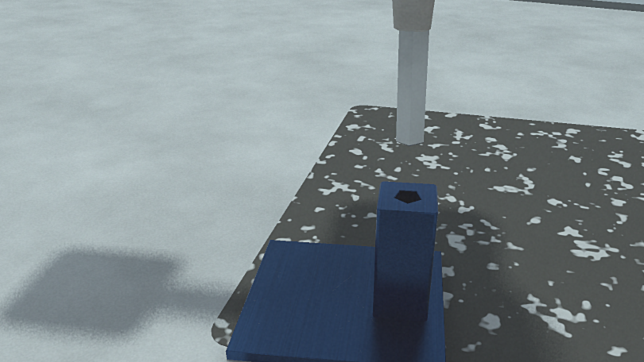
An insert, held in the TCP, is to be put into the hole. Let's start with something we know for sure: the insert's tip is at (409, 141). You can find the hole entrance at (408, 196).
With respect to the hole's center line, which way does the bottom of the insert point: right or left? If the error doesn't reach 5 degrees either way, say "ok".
ok
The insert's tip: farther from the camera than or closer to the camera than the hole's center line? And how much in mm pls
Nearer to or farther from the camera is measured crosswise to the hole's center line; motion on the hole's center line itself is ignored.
closer, 0.4 mm
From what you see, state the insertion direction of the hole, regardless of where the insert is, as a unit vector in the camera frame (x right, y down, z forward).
[0.00, 0.85, 0.52]
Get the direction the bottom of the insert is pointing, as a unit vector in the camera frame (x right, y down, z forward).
[0.02, 0.87, 0.50]
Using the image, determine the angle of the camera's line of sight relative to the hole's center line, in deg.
61 degrees
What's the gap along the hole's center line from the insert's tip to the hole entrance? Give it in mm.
17.6 mm
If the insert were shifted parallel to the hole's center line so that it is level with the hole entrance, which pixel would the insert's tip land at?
(406, 196)
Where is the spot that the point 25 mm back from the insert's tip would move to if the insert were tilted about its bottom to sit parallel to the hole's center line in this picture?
(416, 51)
